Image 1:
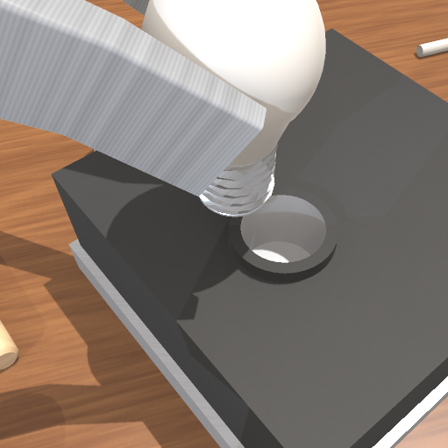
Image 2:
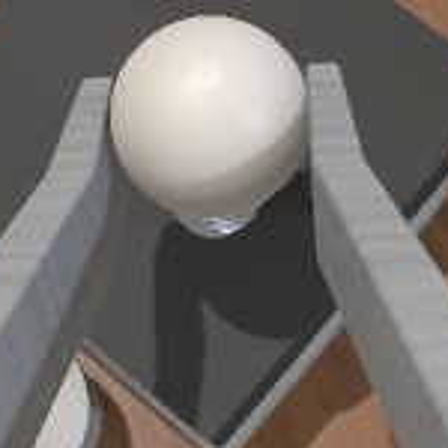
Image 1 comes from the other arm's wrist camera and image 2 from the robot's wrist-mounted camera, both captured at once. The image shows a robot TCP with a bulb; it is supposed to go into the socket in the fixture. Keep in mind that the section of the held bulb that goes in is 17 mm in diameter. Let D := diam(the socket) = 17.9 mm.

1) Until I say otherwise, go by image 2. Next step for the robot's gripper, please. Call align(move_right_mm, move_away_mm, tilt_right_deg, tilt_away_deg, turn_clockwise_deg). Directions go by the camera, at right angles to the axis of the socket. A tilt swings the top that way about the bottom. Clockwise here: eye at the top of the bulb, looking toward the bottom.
align(9.2, 10.2, -4, -1, 0)
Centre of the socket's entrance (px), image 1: [283, 227]
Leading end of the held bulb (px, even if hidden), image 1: [234, 187]
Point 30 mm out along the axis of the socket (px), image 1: [292, 115]
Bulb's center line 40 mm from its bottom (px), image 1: [233, 25]
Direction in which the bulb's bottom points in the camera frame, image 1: [-0.02, 0.53, 0.85]
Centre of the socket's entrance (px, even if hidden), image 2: [255, 136]
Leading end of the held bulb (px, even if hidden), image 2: [215, 193]
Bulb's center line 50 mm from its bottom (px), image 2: [207, 75]
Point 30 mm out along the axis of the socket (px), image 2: [248, 70]
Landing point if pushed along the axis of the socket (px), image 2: [216, 197]
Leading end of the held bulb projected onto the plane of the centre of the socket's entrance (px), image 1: [235, 194]
